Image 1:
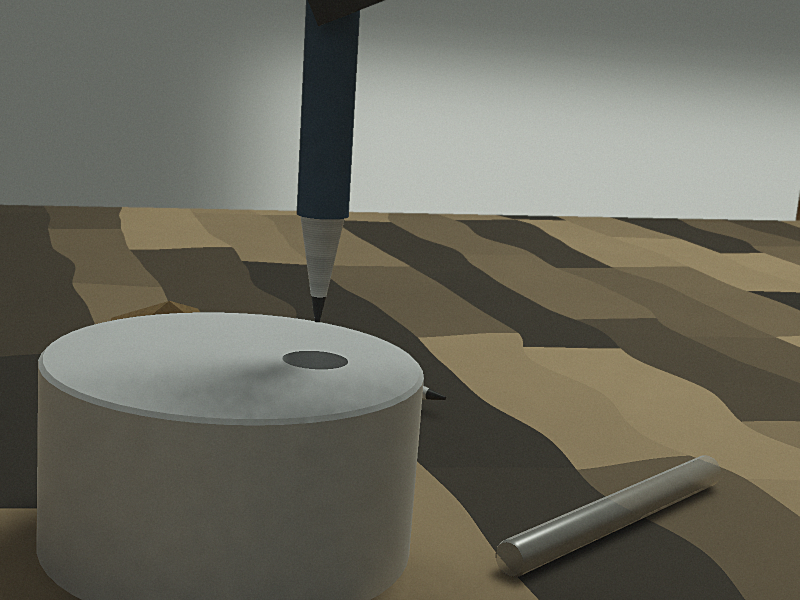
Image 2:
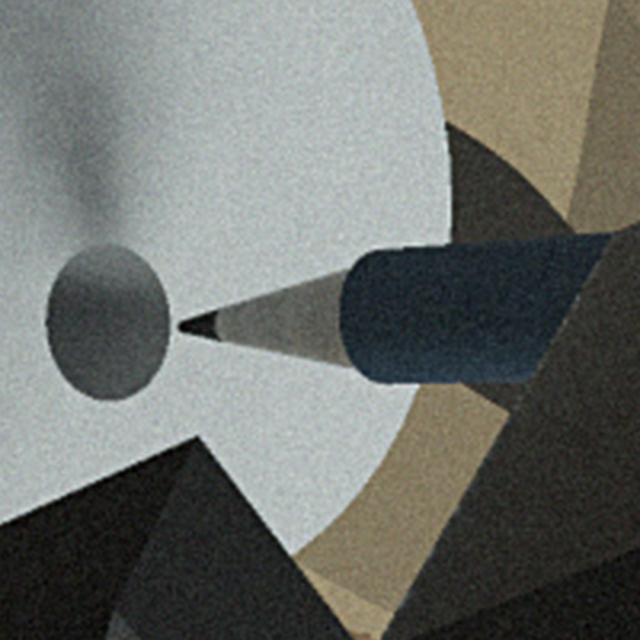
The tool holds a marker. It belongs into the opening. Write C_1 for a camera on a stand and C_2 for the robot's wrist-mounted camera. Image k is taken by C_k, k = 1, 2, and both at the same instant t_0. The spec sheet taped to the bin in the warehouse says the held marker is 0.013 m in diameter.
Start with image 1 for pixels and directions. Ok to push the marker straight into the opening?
Yes. It's lined up and straight, so slide it straight in.
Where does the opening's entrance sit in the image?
(315, 359)
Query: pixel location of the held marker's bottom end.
(317, 321)
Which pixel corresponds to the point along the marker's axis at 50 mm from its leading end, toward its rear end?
(327, 122)
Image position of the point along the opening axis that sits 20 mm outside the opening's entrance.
(320, 282)
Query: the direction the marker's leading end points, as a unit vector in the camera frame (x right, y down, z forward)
[-0.06, 0.97, 0.22]
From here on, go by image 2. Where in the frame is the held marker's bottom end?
(181, 327)
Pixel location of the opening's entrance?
(110, 322)
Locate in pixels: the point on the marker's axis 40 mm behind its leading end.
(492, 311)
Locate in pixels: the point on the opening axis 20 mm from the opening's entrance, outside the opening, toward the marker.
(247, 316)
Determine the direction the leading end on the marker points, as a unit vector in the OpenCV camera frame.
[-0.85, 0.04, 0.52]
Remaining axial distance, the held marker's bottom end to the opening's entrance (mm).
9.6 mm
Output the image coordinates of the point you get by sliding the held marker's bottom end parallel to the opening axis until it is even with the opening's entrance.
(117, 329)
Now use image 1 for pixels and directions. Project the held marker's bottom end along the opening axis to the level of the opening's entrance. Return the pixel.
(315, 358)
